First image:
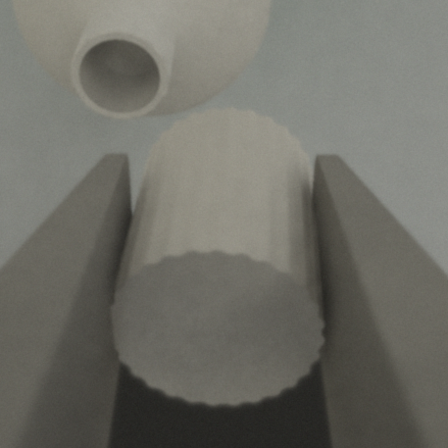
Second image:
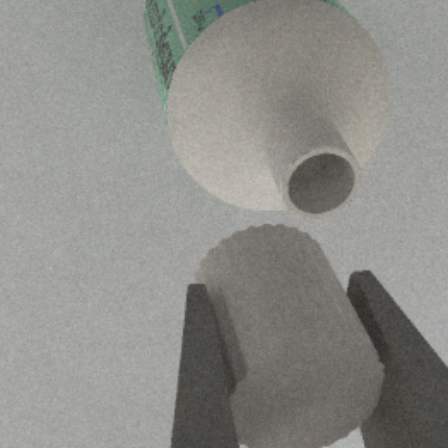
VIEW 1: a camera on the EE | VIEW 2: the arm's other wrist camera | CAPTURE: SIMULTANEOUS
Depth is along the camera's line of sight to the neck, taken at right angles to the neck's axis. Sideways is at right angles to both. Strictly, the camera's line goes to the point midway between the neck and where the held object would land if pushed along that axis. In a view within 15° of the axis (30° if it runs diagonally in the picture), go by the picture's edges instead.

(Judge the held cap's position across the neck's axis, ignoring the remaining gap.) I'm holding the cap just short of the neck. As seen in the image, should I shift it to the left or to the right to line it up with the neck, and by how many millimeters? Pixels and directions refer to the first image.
To the left, 19.6 mm
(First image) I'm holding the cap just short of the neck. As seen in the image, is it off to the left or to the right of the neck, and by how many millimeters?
To the right, 19.6 mm
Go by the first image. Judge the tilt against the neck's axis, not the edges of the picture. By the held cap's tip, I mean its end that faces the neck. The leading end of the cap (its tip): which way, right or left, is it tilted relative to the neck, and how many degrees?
Right, 3°
